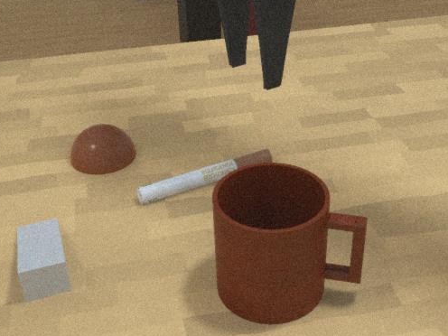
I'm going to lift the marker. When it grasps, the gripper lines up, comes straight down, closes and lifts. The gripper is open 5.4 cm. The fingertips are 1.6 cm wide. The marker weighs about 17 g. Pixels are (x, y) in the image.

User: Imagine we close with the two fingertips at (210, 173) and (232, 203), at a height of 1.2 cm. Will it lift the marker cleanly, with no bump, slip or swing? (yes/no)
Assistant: no
